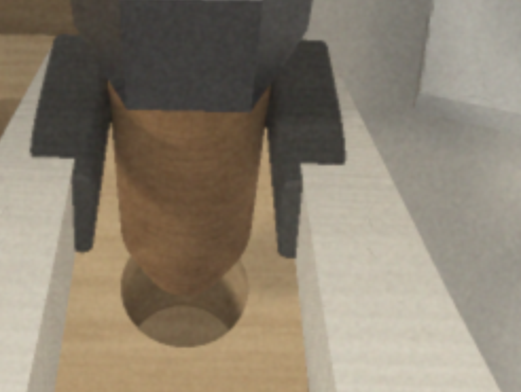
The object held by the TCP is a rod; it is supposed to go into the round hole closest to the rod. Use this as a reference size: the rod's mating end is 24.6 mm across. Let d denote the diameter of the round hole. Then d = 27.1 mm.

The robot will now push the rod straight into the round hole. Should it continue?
Yes. It's lined up and straight, so slide it straight in.
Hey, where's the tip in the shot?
(185, 257)
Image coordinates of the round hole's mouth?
(184, 286)
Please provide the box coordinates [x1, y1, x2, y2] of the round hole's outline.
[120, 229, 248, 347]
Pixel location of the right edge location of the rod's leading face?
(226, 258)
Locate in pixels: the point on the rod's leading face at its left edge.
(144, 256)
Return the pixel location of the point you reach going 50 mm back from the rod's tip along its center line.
(188, 120)
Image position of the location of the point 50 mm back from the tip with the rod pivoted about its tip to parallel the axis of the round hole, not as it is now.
(188, 120)
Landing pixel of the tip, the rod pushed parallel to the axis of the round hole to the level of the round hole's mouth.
(184, 286)
